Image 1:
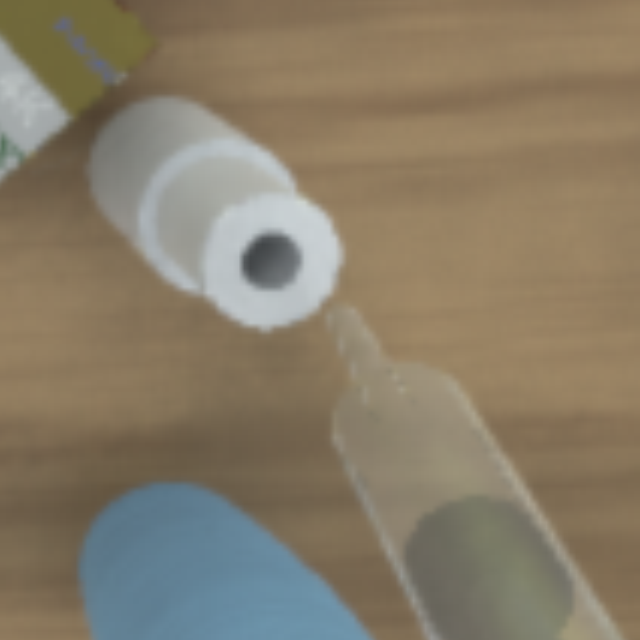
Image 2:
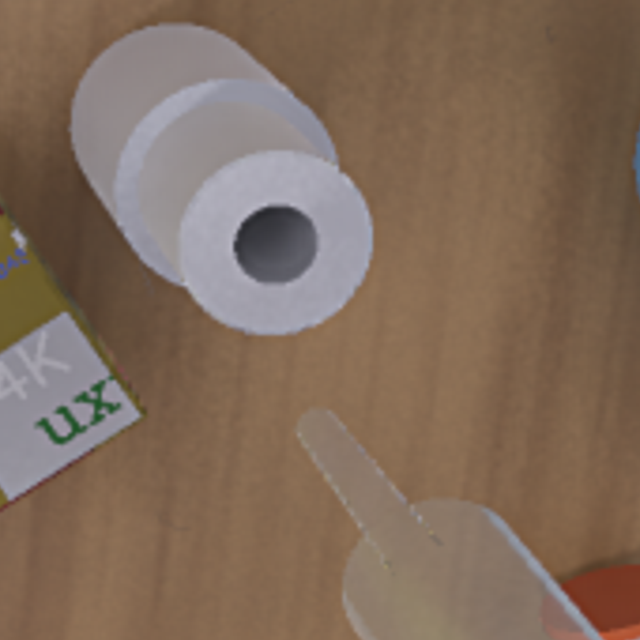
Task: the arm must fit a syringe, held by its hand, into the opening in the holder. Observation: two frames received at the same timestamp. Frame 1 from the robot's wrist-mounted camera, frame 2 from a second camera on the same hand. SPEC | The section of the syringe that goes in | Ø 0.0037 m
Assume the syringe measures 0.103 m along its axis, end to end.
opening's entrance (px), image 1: [271, 261]
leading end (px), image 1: [342, 319]
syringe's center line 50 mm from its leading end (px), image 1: [497, 594]
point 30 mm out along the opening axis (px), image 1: [366, 342]
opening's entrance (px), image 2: [276, 244]
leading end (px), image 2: [316, 426]
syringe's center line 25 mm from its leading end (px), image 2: [447, 600]
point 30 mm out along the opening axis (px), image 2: [366, 351]
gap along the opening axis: 35.3 mm
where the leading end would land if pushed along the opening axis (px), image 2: [218, 290]
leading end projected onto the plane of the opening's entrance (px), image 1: [233, 227]
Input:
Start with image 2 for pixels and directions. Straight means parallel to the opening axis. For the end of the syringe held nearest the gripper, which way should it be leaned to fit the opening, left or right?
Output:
left
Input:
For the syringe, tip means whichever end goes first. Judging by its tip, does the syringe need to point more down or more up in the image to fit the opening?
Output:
down
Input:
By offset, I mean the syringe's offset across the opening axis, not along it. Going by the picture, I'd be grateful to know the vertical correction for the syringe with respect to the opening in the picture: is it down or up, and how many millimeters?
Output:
Up, 4.1 mm
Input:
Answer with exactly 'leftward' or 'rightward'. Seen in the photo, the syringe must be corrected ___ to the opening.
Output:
rightward
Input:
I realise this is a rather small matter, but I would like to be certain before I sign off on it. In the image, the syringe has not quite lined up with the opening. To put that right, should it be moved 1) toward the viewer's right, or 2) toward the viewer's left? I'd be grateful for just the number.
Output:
1
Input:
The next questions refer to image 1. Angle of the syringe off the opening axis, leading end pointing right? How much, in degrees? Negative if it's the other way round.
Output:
6
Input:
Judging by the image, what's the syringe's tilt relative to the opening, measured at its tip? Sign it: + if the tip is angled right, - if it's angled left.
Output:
6°
